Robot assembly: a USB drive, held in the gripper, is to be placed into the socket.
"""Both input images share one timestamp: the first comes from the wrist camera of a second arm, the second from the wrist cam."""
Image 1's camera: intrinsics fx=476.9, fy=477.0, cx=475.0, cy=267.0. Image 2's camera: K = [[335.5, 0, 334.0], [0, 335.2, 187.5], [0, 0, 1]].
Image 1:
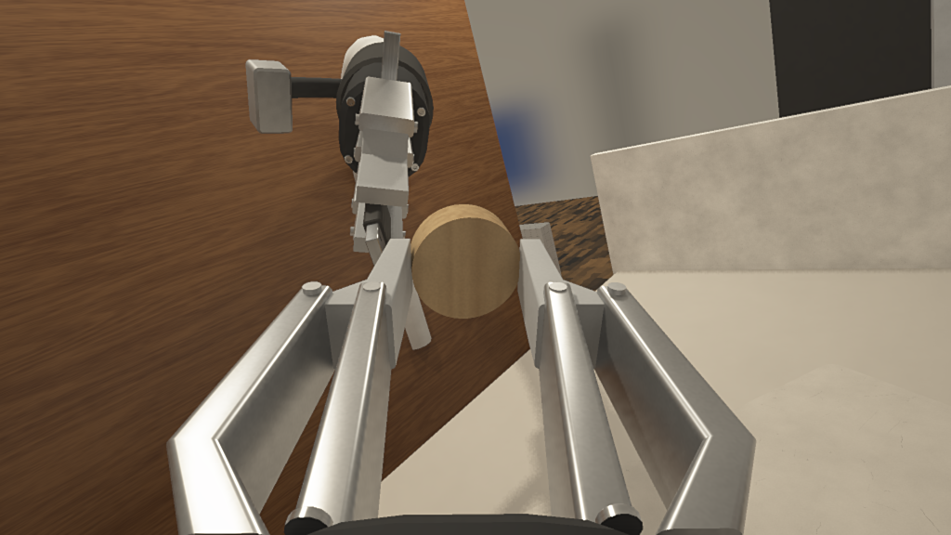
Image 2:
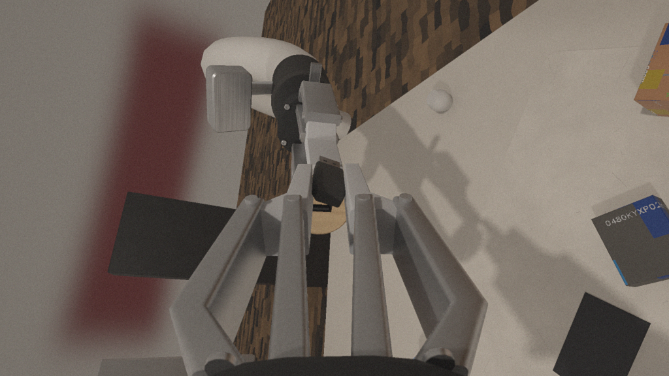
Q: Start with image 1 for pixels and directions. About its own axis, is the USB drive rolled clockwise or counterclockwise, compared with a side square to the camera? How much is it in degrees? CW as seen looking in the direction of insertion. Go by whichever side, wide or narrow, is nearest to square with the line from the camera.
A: 19.3° clockwise
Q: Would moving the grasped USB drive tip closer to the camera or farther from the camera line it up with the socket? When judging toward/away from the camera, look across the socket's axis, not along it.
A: Farther
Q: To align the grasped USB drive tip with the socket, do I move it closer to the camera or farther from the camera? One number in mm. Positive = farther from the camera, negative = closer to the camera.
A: 3
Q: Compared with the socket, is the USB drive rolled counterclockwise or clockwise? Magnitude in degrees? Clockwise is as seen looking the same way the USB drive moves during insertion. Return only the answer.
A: 12.2° clockwise
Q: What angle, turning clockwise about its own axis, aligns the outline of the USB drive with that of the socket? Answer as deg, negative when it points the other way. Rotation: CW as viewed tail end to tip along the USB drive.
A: -12.2
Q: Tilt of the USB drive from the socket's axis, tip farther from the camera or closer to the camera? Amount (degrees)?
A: 7.7° farther
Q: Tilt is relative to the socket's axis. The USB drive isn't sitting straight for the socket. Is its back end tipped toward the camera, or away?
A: Toward
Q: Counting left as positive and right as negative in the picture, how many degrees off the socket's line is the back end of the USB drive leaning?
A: -2.3°
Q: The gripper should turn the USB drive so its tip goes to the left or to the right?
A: So the tip goes to the right.
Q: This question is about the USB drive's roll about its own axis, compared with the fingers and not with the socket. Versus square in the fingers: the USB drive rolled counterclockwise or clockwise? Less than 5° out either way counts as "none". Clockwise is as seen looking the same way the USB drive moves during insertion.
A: Clockwise
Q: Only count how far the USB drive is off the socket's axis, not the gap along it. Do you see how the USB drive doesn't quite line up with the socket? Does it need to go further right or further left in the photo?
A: It needs to go further right.
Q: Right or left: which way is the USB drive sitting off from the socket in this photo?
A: left
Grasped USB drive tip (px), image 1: (376, 254)
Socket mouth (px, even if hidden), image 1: (458, 250)
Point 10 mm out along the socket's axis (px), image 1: (454, 240)
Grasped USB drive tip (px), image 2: (328, 162)
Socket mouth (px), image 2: (321, 208)
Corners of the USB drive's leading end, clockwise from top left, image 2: (319, 155), (339, 162), (337, 169), (316, 162)
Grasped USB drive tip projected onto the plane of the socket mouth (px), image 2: (328, 161)
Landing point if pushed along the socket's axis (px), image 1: (376, 255)
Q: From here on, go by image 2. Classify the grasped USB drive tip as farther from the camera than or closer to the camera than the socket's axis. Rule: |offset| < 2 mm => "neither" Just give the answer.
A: Closer
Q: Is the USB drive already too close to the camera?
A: Yes
